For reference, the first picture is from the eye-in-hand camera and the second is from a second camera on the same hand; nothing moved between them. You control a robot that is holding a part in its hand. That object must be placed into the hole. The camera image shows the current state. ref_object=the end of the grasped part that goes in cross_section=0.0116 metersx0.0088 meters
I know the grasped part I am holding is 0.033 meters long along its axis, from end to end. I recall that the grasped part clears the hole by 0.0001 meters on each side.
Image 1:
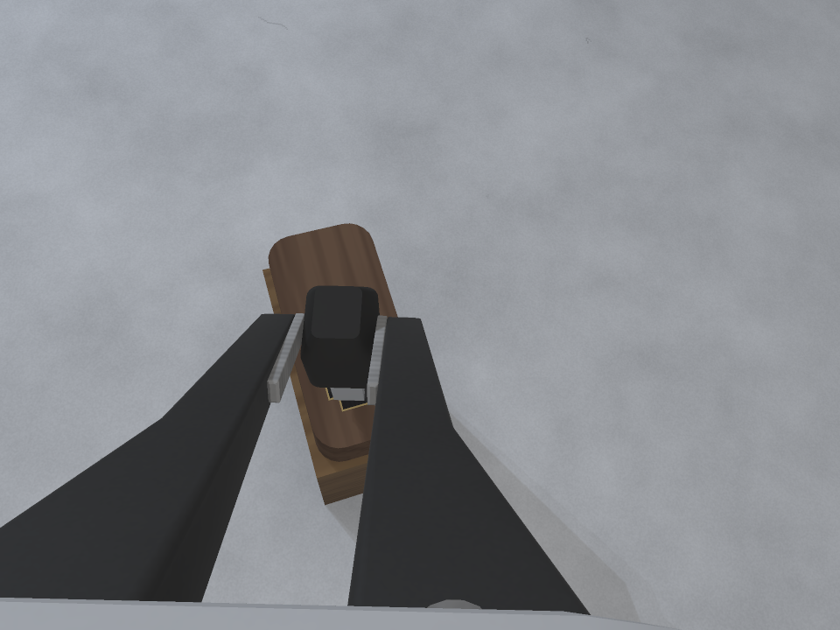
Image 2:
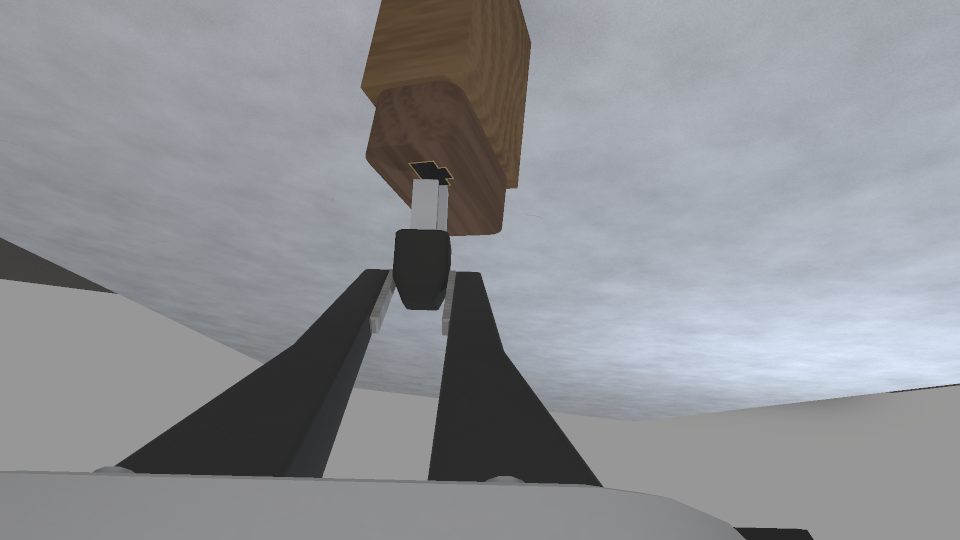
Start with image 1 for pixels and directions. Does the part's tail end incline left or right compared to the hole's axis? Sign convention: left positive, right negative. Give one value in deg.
+5
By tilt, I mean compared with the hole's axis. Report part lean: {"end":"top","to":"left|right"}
{"end":"top","to":"left"}
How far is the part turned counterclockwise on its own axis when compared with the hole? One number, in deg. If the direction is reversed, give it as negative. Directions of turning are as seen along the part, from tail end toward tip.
-19
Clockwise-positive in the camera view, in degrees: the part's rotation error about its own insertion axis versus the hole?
19°
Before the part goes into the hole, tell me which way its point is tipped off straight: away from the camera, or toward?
Toward
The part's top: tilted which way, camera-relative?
Away from the camera.
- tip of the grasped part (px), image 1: (350, 375)
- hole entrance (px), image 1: (350, 381)
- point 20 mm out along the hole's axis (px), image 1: (351, 354)
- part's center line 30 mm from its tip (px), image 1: (338, 318)
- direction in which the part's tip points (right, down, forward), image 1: [-0.02, 0.43, 0.90]
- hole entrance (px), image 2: (430, 174)
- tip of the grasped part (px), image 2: (427, 188)
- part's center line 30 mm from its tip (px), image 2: (421, 294)
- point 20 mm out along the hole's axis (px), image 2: (419, 239)
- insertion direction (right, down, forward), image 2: [0.11, -0.93, 0.35]
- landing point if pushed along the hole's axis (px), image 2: (430, 174)
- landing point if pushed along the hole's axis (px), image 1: (350, 381)
